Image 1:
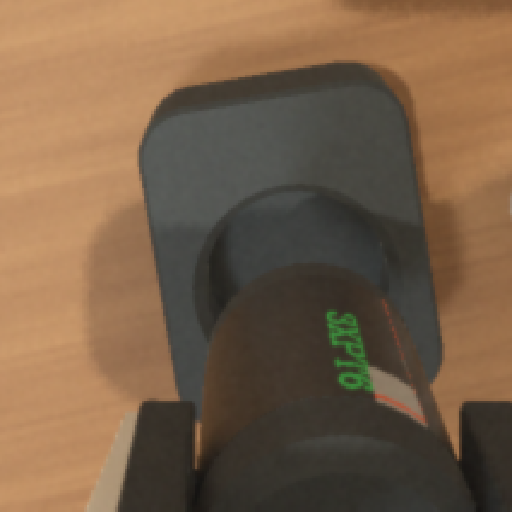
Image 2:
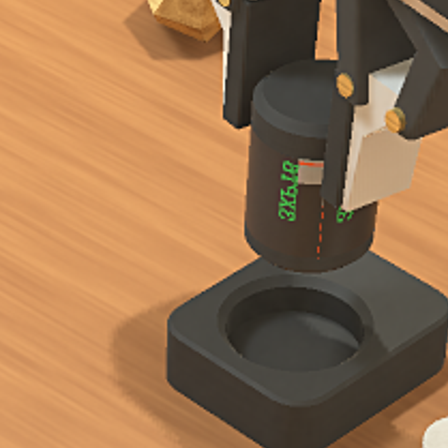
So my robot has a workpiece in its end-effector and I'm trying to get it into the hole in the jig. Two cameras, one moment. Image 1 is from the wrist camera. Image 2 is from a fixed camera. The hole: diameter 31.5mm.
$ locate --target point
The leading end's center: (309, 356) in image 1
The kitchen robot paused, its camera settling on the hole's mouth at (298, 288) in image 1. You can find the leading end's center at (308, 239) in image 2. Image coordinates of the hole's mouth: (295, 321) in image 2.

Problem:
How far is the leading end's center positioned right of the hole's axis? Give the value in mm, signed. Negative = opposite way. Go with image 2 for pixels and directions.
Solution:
1.2

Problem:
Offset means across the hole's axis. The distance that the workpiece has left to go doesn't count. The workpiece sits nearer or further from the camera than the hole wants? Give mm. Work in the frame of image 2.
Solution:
Further, 1.1 mm.

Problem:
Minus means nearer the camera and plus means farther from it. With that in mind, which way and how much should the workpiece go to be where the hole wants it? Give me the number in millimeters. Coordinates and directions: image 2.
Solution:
-1.1 mm
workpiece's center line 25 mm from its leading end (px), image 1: (328, 496)
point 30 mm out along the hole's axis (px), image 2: (305, 211)
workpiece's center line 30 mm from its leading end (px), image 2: (318, 122)
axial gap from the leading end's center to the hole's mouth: 21.9 mm
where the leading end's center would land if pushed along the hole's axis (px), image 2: (300, 319)
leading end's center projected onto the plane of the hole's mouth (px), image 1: (298, 278)
